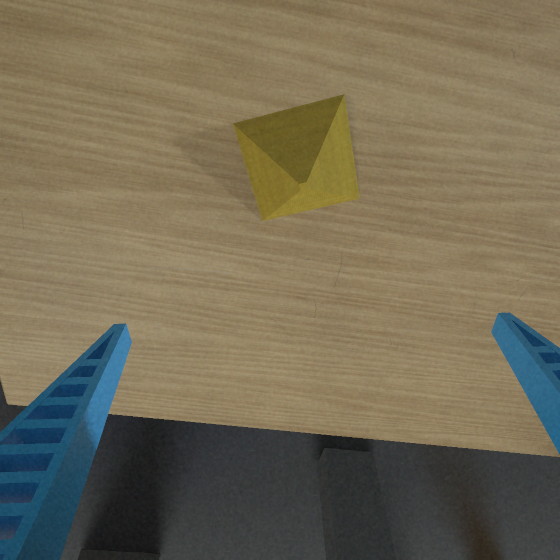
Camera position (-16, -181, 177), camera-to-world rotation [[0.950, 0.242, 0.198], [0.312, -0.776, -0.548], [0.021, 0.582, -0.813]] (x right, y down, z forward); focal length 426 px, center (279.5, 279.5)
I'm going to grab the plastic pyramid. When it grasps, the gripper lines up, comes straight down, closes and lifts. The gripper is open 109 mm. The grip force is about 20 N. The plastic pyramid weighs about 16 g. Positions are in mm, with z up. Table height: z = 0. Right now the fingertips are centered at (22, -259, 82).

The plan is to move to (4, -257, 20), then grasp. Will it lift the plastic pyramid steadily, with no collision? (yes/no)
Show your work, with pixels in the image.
Open fingertips: (125, 214) and (394, 207)
Their height above the table: 20 mm
Way in: clear.
Between the pads: nothing. They close 2 mm short of it.
Answer: no

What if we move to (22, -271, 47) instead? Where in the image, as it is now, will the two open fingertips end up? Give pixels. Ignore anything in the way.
(150, 292) and (435, 284)

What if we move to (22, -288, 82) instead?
(118, 395) and (442, 385)

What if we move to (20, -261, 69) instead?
(133, 308) and (467, 298)

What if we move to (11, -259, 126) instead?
(21, 465) and (541, 449)
